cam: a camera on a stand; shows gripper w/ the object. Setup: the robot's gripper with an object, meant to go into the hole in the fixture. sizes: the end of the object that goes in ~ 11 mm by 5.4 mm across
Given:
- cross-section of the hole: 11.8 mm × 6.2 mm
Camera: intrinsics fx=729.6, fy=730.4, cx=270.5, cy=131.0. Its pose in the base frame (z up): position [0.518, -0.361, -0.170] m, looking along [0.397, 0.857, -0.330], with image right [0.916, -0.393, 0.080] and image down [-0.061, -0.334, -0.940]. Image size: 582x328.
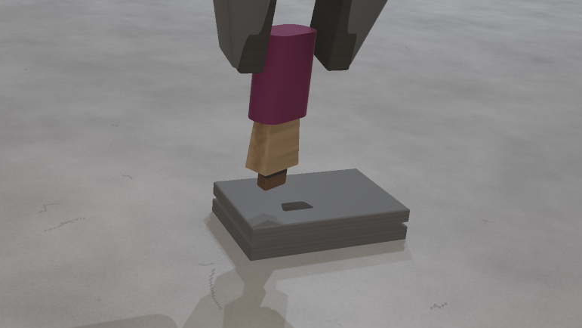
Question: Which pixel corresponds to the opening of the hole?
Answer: [295, 205]

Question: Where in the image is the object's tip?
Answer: [270, 184]

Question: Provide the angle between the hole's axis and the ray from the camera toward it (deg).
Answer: 65

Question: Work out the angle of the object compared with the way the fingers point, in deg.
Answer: 13

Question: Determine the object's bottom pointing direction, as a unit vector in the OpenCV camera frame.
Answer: [-0.10, 0.94, 0.34]

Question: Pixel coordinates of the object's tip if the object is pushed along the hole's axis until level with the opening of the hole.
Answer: [267, 210]

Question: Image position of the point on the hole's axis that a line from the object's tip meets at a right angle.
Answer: [298, 181]

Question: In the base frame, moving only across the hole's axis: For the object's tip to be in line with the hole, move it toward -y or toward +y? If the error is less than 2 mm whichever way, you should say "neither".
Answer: neither

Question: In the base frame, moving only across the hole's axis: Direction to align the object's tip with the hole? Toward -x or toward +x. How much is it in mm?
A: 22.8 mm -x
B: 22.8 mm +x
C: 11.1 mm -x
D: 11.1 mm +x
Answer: D

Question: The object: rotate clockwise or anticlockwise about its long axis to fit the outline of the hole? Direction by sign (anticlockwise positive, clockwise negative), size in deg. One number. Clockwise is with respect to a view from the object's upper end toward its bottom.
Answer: -26

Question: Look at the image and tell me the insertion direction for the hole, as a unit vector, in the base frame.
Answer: [0.00, 0.00, -1.00]

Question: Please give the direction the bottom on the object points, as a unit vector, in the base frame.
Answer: [-0.02, 0.02, -1.00]

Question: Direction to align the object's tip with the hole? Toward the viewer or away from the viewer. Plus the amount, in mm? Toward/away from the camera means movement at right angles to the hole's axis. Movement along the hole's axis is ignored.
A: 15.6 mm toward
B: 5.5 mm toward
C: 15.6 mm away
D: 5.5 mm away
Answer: D

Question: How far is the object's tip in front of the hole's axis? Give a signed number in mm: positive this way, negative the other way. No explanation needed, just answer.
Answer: 5.5

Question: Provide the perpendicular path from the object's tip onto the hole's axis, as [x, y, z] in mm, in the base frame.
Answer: [11.1, 0.7, 0.0]

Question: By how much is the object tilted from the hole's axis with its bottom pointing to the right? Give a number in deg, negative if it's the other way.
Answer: -1

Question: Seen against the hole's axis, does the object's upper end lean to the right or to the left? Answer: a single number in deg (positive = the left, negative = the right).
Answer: -1

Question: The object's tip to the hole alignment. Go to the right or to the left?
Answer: right
